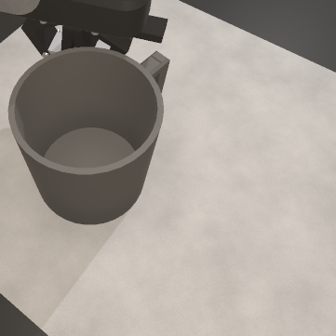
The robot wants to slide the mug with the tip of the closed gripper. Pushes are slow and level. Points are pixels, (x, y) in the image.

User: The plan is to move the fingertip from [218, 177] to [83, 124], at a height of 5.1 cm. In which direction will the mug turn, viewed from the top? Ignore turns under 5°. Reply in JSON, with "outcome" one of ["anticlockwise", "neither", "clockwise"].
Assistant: {"outcome": "anticlockwise"}
